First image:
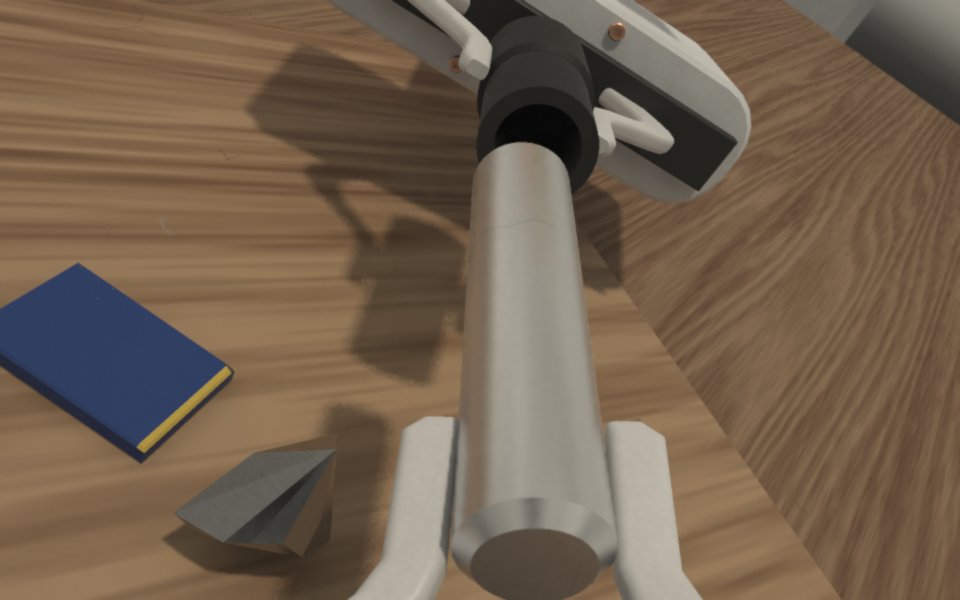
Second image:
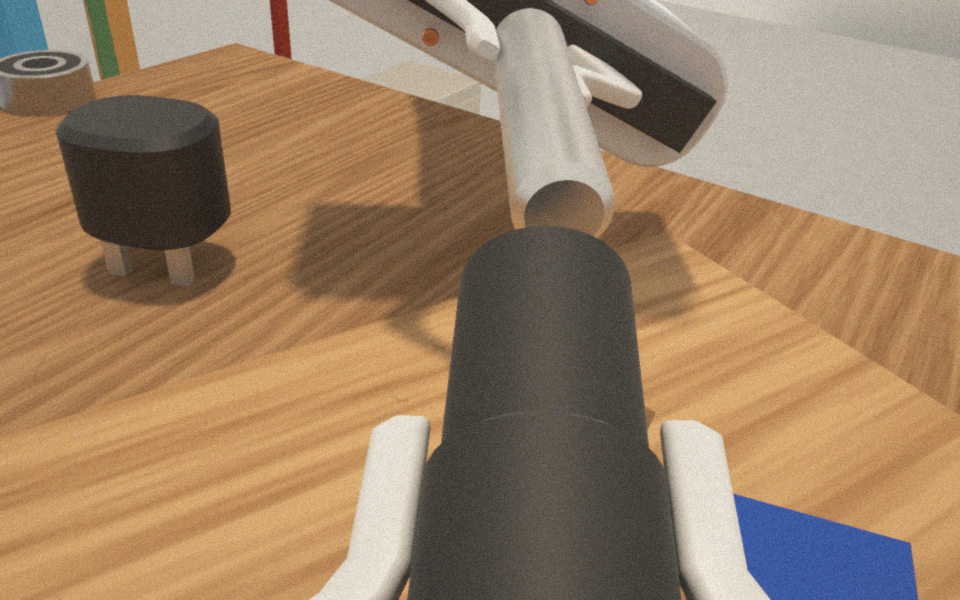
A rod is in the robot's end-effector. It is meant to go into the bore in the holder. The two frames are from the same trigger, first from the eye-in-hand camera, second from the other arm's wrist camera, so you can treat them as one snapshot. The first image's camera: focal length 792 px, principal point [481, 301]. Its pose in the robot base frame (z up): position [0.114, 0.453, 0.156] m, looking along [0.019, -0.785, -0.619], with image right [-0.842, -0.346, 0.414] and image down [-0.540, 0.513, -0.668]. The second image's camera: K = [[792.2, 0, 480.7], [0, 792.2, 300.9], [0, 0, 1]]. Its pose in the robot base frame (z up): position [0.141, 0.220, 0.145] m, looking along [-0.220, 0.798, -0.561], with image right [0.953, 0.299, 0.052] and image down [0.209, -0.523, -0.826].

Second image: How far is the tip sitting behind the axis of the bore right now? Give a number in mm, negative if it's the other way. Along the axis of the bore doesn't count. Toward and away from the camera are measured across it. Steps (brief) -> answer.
The second image: tip at [564, 215], bore at [544, 292]
The first image: tip at [520, 180], bore at [537, 147]
Let g be the gap along the axis, d the offset away from the second image's camera, and s the offset to the right in the second image
s ≈ 3.0 mm
In the second image it looks 12.2 mm out along the axis: 0.69 g - 0.72 d + 0.01 s = 12.2
In the first image it looks 5.5 mm out along the axis: 0.33 g + 0.76 d - 0.56 s = 5.5
Solving: g = 18.9 mm, d = 1.2 mm
Answer: 1.2
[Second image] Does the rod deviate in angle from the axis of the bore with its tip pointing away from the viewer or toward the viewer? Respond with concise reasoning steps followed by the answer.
Tip at [564, 215]
50 mm back along its center line: [537, 88]
If it were straight, that would be at [560, 62]
The difference has a component of 23.6 px away from the viewer
At about 4.44 px/mm, that's 23.6 / 4.44 = 5.3 mm
Its tail end leans asin(5.3 / 50) = 6° that way, so its tip points toward the viewer
Answer: toward
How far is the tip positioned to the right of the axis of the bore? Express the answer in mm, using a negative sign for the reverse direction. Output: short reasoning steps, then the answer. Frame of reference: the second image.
Tip at [564, 215], bore at [544, 292]
Gap along the axis ≈ 18.9 mm
Pushed straight in, it lands at [566, 298]
Its miss has a component of 21.3 px to the right
Scale that way ≈ 7.12 px/mm
Offset = 21.3 / 7.12 = 3.0 mm
Answer: 3.0
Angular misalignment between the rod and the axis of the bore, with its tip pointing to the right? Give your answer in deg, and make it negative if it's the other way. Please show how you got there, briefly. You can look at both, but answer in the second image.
Tip at [564, 215]
50 mm back along its center line: [537, 88]
If it were straight, that would be at [560, 62]
The difference has a component of 23.8 px to the left
At about 4.88 px/mm, that's 23.8 / 4.88 = 4.9 mm
Its tail end leans asin(4.9 / 50) = 6° that way, so its tip points to the right
Answer: 6
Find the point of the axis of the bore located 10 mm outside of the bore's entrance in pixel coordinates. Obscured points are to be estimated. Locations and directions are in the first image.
[538, 165]
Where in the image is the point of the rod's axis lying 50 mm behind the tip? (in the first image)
[527, 379]
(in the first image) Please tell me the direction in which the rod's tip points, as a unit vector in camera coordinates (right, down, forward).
[0.02, -0.62, 0.79]
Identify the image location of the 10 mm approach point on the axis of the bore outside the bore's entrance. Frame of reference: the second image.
[544, 246]
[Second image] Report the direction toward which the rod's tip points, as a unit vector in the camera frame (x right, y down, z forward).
[0.03, 0.62, -0.79]
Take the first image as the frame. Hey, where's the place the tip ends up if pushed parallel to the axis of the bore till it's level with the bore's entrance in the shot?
[521, 145]
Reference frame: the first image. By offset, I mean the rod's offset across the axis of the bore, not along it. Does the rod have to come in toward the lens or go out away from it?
out
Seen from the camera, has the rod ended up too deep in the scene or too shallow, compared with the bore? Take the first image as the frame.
Too shallow
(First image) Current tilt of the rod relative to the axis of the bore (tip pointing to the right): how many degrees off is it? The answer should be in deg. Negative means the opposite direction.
-1
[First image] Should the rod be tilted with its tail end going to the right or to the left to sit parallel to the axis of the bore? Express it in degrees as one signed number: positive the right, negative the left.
-1
